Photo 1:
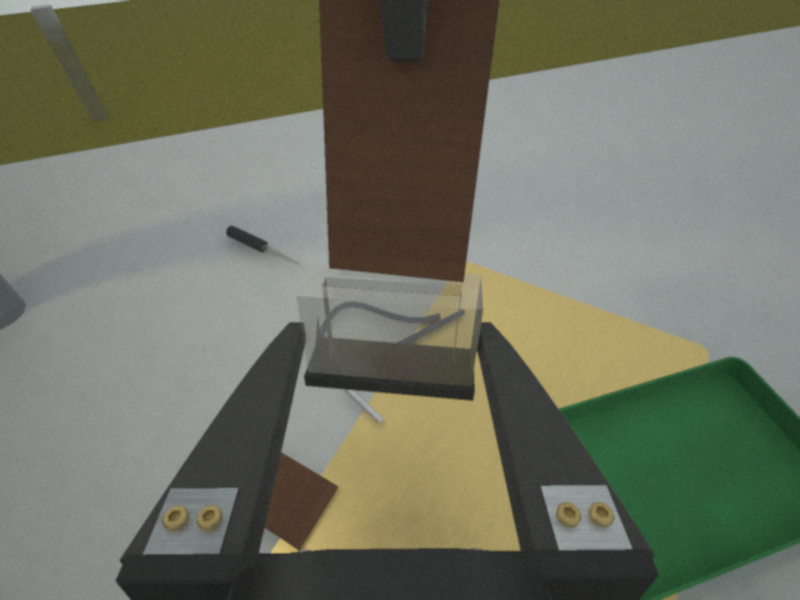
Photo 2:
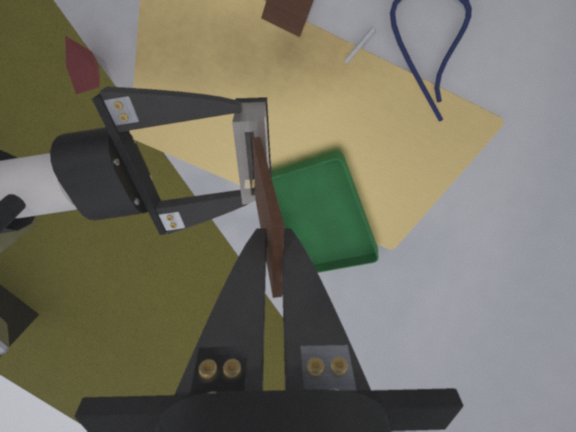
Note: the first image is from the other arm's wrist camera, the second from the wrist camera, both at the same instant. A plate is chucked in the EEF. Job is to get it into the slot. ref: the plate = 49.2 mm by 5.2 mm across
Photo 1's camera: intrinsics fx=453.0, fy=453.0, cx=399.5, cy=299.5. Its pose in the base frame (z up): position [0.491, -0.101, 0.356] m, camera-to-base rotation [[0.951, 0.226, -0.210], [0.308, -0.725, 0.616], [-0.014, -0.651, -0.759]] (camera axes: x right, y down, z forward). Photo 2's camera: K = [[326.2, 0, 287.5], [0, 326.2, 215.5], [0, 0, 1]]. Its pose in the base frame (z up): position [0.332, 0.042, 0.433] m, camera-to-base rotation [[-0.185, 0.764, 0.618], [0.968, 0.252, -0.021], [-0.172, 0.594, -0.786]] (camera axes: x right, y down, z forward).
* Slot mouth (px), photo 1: (391, 285)
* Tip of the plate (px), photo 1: (396, 272)
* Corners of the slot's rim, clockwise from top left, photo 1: (325, 275), (461, 285), (461, 295), (321, 285)
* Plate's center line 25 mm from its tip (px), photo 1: (399, 206)
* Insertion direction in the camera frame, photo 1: [-0.01, 0.80, 0.60]
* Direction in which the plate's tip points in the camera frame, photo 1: [-0.04, 0.87, 0.49]
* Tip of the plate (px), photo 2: (257, 169)
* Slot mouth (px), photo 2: (252, 166)
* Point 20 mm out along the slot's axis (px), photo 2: (251, 180)
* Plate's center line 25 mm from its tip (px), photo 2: (261, 188)
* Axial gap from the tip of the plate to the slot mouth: 3 mm
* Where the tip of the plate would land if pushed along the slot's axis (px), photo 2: (257, 167)
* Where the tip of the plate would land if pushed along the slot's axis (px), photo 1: (396, 279)
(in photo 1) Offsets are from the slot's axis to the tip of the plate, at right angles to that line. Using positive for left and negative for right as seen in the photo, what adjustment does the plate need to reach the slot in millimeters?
+2 mm
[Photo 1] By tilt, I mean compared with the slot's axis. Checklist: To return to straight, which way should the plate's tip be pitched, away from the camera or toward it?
The tip should be pitched 8° away from the camera.
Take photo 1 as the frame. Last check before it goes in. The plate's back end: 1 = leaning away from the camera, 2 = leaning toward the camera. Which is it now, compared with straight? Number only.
1
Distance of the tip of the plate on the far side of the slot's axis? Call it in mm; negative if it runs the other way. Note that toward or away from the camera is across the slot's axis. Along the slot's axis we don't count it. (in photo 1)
3
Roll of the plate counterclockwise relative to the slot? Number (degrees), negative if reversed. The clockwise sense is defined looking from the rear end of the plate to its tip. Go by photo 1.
-3
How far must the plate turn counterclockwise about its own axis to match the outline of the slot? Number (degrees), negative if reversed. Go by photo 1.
3
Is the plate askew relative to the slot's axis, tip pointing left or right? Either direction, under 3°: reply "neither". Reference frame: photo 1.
neither
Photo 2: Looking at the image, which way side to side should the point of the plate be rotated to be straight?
Right
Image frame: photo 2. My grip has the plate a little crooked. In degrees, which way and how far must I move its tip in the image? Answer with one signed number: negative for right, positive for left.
-8°
